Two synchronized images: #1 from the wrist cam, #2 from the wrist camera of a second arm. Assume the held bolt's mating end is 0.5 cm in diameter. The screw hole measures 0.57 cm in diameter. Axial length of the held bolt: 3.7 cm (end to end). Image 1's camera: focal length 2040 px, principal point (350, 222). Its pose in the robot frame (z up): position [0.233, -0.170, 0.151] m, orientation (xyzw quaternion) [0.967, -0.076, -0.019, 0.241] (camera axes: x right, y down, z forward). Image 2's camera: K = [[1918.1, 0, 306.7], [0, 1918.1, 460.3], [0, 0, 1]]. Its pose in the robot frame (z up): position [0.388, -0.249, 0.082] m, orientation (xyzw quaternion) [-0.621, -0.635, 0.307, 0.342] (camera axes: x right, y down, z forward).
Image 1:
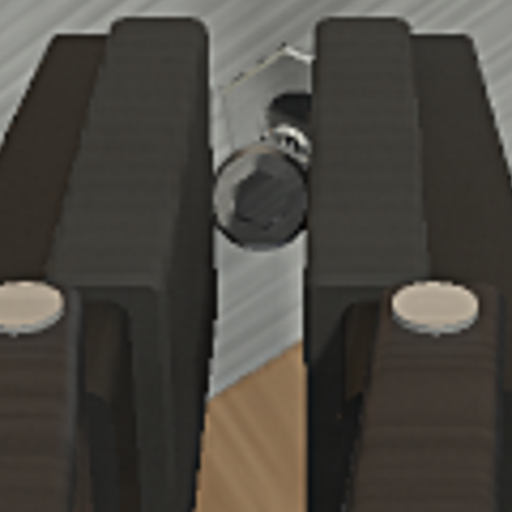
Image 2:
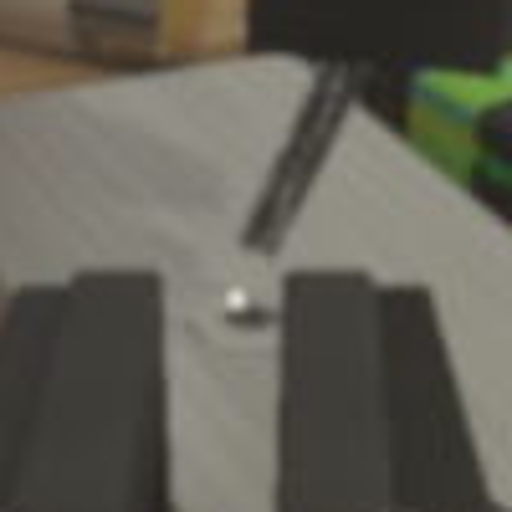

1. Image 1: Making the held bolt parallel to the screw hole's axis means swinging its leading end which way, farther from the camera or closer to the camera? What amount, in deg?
21° closer

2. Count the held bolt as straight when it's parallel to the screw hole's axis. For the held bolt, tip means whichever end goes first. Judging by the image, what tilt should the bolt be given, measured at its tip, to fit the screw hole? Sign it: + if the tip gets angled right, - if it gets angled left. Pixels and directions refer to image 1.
-2°

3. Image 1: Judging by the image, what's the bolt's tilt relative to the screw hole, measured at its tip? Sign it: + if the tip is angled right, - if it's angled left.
2°
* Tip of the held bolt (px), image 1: (283, 153)
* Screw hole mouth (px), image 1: (295, 122)
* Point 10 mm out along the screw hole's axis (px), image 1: (293, 170)
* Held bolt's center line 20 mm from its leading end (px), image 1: (272, 176)
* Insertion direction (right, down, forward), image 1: [0.00, -0.47, 0.88]
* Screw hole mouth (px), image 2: (248, 311)
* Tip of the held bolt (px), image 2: (255, 247)
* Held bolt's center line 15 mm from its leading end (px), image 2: (314, 128)
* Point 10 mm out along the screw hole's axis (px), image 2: (252, 227)
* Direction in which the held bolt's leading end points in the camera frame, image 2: [-0.40, 0.72, 0.56]
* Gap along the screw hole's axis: 7 mm
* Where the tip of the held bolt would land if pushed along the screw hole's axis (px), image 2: (253, 307)
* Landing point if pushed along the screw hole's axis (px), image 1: (285, 119)

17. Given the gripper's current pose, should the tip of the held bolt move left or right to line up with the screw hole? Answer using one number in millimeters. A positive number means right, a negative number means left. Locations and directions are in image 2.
0
